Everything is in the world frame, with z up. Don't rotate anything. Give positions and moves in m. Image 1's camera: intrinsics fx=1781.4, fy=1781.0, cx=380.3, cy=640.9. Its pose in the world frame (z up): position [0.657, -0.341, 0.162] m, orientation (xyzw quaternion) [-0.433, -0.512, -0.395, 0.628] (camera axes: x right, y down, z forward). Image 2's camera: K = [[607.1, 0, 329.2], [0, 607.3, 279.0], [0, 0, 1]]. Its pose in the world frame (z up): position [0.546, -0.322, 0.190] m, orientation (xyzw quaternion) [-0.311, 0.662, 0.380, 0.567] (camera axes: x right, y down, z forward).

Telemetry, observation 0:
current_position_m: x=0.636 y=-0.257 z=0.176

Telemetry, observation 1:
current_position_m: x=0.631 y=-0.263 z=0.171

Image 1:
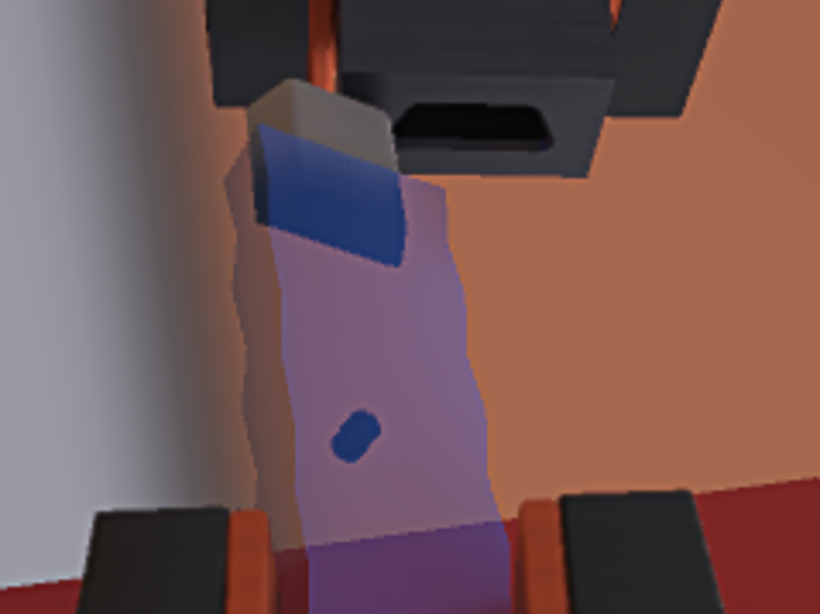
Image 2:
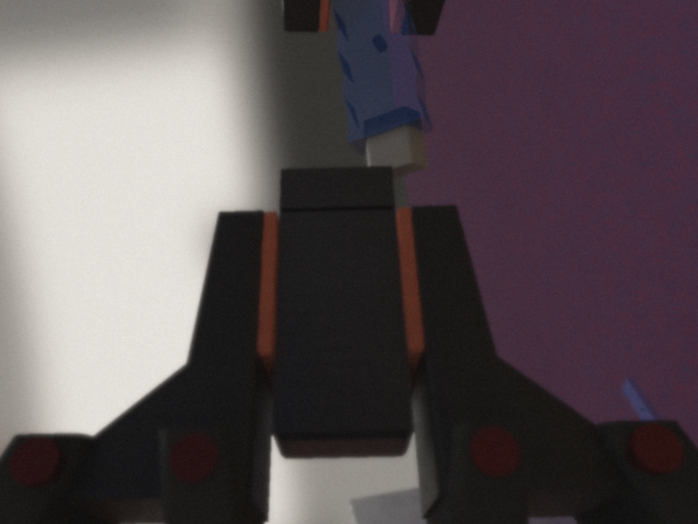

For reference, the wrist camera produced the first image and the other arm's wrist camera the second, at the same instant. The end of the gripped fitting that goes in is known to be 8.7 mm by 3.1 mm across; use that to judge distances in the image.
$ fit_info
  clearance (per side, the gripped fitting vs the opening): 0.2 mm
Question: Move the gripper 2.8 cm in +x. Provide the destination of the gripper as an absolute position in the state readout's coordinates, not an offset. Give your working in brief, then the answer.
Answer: Now at x=0.631 y=-0.263 z=0.171
Move by x=0.028 y=0.000 z=0.000
x: 0.631 + 0.028 = 0.659
y: -0.263 + 0.000 = -0.263
z: 0.171 + 0.000 = 0.171
=> x=0.659 y=-0.263 z=0.171
